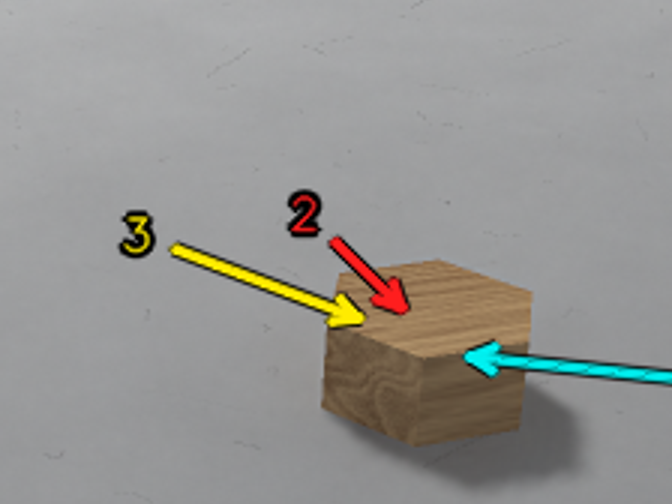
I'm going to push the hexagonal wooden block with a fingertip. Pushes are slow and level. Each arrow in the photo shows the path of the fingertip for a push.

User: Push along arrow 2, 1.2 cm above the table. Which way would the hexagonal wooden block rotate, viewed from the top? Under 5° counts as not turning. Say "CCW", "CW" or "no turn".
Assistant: no turn
